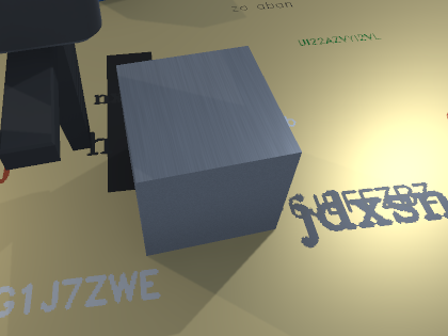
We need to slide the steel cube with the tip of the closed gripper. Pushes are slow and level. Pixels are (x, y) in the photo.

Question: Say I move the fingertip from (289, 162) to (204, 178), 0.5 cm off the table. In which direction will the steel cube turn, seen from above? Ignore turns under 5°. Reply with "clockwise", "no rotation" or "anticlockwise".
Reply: no rotation

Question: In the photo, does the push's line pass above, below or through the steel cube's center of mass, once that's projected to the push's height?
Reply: Through it

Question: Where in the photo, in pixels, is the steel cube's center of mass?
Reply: (197, 149)
